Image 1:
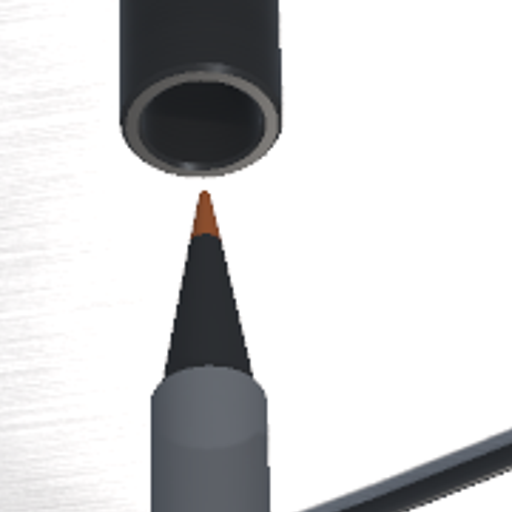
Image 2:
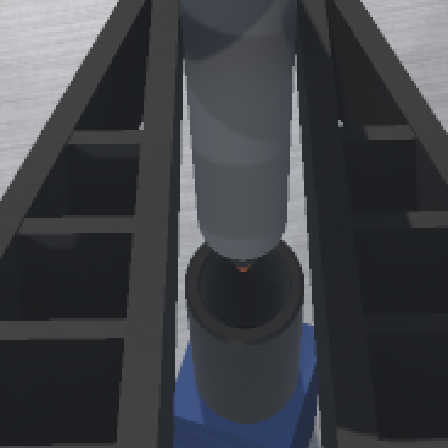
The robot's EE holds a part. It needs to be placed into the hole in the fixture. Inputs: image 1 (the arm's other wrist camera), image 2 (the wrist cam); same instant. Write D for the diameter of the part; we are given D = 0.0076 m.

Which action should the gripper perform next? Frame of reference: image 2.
It's lined up and straight, so guide it straight in.
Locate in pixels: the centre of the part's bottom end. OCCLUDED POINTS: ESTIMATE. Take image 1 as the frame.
(204, 194)
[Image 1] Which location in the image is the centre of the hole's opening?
(201, 126)
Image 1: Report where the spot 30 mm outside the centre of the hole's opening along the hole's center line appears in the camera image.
(209, 482)
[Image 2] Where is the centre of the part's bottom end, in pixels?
(243, 267)
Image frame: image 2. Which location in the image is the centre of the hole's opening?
(244, 284)
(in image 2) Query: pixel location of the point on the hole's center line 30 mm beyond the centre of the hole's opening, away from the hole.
(242, 194)
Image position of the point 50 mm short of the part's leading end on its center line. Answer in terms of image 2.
(240, 94)
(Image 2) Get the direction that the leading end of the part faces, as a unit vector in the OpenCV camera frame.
[0.03, 0.41, 0.91]
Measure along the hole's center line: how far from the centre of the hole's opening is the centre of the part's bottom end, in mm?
6.1 mm
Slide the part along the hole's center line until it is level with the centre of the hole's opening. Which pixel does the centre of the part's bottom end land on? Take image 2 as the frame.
(243, 284)
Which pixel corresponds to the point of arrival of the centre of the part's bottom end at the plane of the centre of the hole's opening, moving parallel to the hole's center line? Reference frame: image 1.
(203, 126)
